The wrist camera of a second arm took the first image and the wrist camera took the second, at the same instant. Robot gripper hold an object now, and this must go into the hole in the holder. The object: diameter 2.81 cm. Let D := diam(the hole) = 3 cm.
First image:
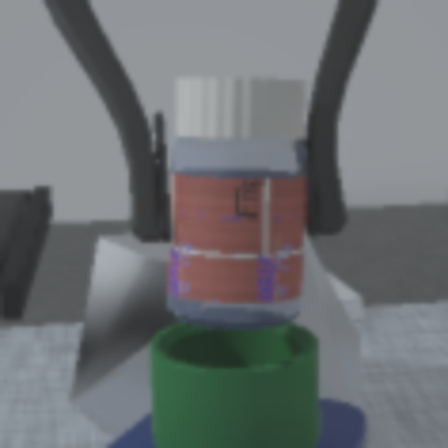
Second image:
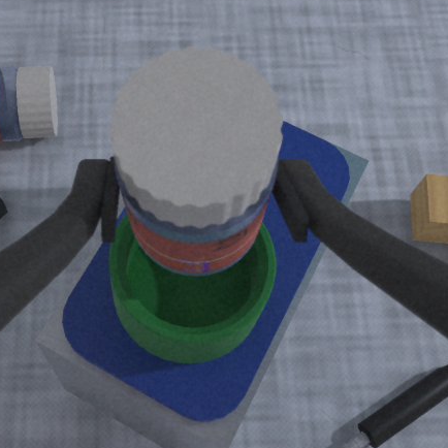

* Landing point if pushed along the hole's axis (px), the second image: (193, 227)
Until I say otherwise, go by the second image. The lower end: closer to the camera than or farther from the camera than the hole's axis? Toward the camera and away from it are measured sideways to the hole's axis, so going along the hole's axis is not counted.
Farther
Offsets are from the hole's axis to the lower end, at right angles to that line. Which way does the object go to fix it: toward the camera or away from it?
Toward the camera, 7.6 mm.
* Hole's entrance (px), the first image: (233, 341)
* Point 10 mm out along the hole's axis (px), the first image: (232, 297)
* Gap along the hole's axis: 7.8 mm
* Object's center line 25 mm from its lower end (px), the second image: (195, 177)
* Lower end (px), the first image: (234, 318)
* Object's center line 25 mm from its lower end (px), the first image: (237, 201)
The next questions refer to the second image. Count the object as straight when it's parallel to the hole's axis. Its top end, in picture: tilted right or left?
left
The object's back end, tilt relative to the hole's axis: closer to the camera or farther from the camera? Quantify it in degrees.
7° closer
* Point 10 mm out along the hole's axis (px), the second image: (195, 243)
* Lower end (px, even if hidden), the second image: (195, 214)
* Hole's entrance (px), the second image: (192, 259)
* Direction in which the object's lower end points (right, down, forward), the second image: [0.06, 0.32, 0.95]
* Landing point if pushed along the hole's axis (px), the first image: (235, 352)
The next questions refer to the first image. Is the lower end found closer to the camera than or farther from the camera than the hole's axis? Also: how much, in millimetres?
7.7 mm closer
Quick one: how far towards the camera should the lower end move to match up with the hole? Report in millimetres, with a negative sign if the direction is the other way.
-7.7
